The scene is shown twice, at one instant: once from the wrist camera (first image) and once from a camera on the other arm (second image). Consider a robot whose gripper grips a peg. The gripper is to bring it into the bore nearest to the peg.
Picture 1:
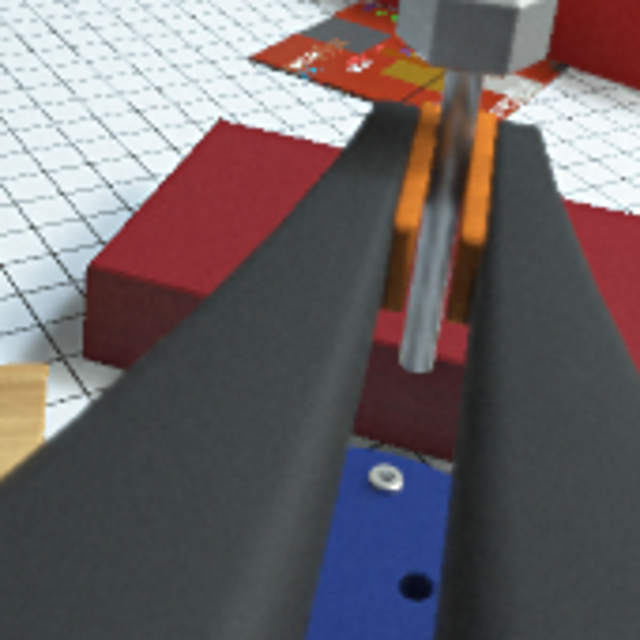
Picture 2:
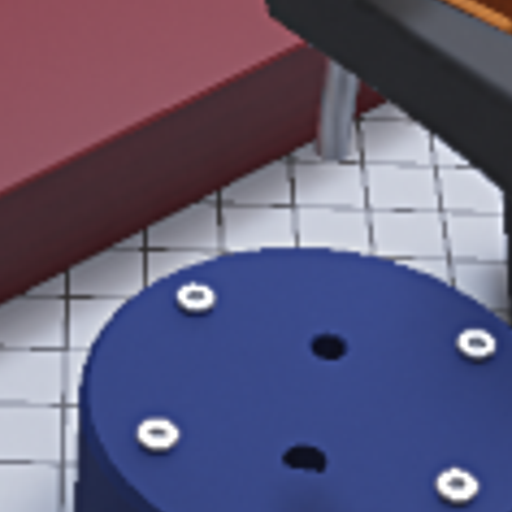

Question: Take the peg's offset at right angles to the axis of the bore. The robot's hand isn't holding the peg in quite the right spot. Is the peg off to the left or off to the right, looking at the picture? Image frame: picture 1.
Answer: It's off to the left.
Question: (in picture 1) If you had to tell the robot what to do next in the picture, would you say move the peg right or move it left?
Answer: I'd say move it right.
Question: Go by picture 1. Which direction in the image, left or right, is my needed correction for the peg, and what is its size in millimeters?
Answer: Right, 5 mm
